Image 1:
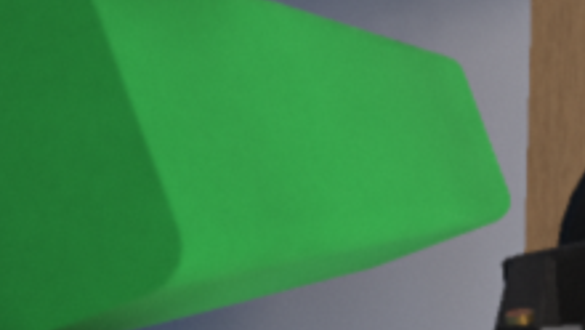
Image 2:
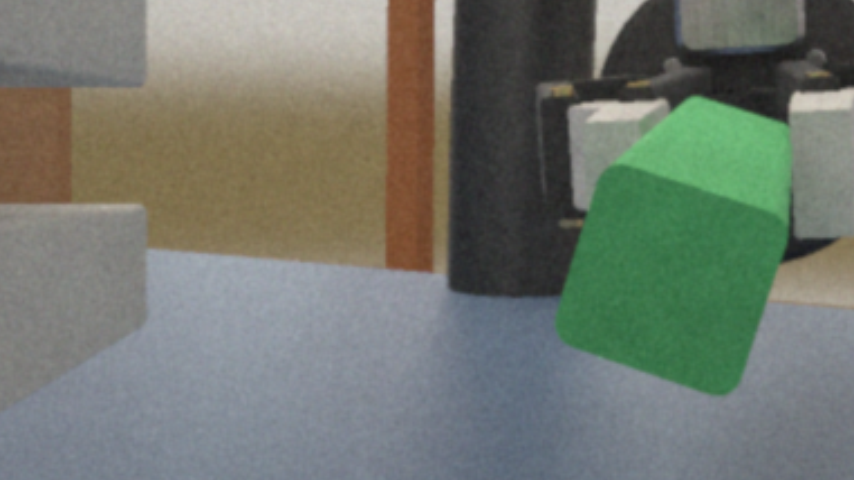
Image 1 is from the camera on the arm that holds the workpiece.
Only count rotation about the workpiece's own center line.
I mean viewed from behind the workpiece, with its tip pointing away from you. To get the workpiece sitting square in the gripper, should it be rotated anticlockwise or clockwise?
clockwise

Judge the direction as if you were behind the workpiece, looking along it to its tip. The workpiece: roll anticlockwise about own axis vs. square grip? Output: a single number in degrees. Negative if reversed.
21
